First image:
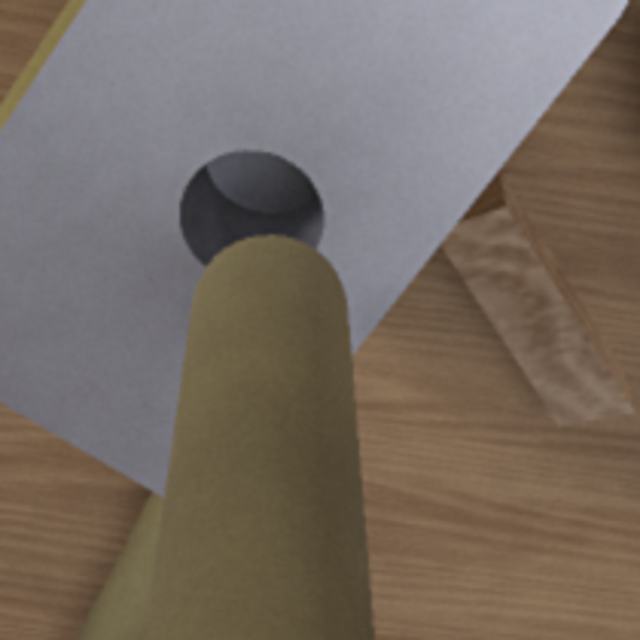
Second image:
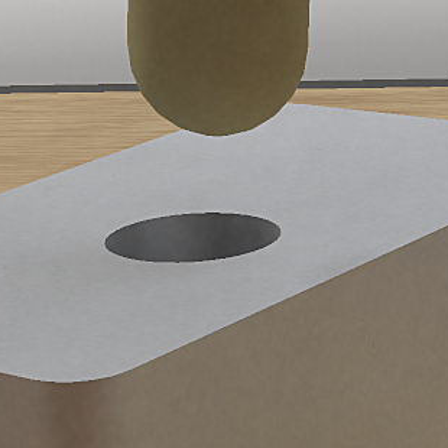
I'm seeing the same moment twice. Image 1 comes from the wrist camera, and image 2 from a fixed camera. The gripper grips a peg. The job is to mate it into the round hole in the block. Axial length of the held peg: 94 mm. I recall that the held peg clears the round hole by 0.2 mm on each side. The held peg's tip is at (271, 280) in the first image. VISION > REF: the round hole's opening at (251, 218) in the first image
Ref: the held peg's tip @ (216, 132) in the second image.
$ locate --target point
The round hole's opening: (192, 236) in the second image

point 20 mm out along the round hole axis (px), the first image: (235, 280)
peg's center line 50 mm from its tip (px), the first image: (264, 494)
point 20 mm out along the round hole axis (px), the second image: (180, 57)
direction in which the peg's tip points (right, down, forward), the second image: [0.00, 0.94, 0.34]
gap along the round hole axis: 12.5 mm
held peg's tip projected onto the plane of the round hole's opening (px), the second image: (223, 244)
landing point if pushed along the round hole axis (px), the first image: (279, 242)

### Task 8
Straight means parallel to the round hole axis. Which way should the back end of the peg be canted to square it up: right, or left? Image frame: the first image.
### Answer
It should be canted left.

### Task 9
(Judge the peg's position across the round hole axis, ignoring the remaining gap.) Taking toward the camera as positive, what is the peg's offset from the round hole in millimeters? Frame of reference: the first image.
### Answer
-2.5 mm

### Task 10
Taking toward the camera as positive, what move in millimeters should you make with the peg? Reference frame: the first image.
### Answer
2.5 mm
